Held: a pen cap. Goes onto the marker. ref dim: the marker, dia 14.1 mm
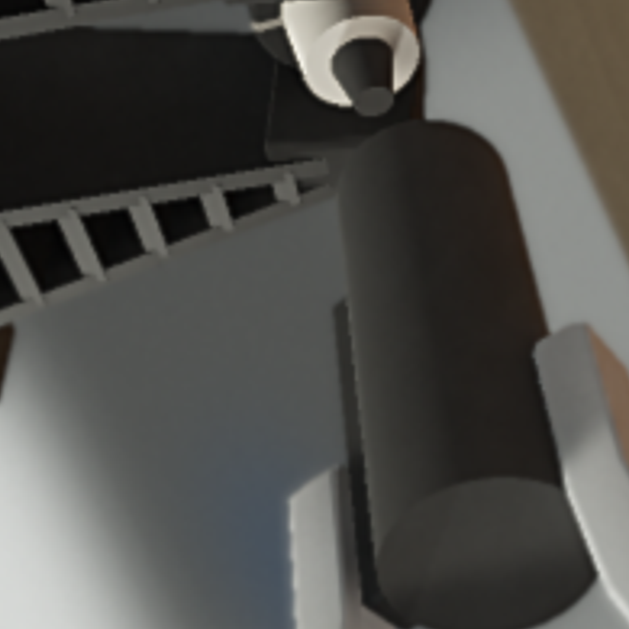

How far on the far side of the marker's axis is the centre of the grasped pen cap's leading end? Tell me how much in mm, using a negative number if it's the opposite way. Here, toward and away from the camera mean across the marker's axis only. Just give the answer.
-1.9
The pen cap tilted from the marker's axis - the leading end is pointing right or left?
Right
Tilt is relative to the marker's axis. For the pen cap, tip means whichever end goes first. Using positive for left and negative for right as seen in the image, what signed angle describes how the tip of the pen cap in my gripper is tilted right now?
-4.2°
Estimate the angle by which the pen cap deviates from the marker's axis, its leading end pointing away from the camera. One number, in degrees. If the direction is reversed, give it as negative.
15.0
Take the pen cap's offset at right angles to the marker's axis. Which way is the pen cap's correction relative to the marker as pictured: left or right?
Left
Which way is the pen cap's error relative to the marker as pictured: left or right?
Right
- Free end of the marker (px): [374, 101]
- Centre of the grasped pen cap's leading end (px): [423, 192]
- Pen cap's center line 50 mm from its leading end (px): [490, 557]
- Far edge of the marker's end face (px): [378, 115]
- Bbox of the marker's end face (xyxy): [354, 86, 393, 116]
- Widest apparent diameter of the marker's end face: 40 px
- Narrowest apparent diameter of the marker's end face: 28 px
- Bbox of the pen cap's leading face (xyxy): [336, 117, 509, 263]
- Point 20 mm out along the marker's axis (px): [417, 240]
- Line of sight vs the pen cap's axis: 33.9°
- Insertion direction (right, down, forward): [-0.19, -0.77, 0.60]
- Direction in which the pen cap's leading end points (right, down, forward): [-0.05, -0.62, 0.78]
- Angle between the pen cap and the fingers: 0.0°
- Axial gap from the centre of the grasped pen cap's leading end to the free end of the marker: 16.0 mm
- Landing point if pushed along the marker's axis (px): [388, 83]
